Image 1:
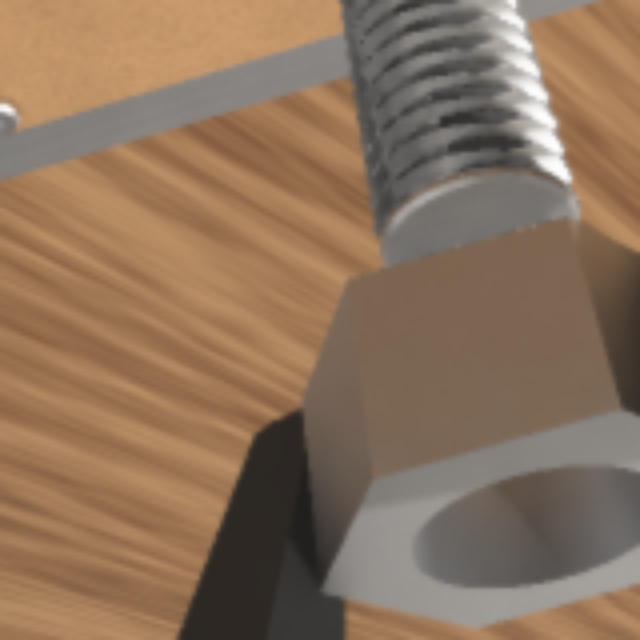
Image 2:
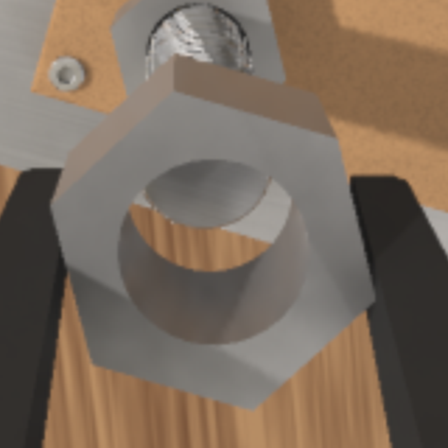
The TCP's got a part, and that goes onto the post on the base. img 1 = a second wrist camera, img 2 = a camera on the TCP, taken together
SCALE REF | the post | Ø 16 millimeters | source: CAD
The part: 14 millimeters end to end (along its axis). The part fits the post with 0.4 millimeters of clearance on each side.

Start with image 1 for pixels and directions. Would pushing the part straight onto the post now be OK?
Yes. It's lined up and straight, so push it straight on.
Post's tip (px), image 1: (482,241)
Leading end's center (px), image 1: (499,339)
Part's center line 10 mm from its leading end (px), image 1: (529,475)
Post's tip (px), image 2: (204,163)
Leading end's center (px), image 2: (209,191)
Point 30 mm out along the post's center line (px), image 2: (212,302)
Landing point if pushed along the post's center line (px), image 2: (207,162)
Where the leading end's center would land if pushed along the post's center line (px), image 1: (478,243)
